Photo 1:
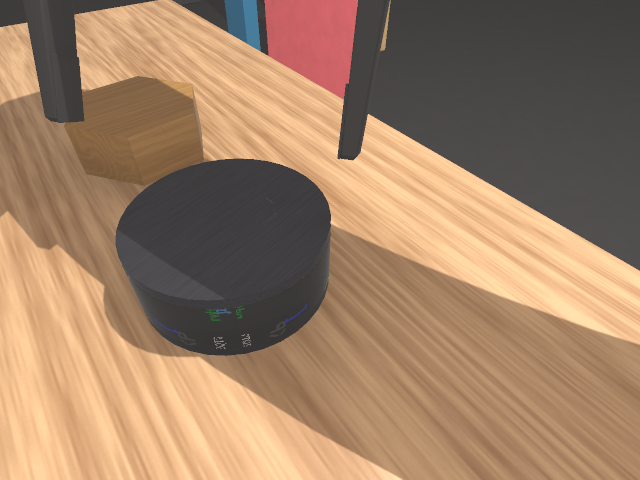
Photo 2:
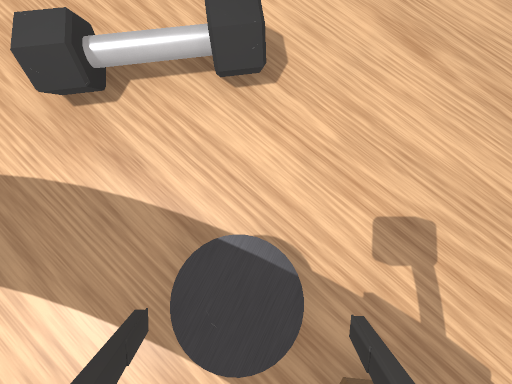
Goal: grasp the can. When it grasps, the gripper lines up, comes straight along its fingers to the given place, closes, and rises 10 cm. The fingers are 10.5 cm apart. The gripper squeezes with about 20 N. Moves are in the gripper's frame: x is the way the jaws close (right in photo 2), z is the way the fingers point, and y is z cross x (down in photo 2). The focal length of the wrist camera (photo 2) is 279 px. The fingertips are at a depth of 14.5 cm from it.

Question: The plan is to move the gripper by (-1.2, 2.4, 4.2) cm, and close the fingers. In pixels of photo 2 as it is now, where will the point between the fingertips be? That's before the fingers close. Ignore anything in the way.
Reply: (232, 314)

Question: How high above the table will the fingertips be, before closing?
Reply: 1.8 cm

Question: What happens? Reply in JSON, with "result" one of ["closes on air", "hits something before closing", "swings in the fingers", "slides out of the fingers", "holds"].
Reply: {"result": "holds"}
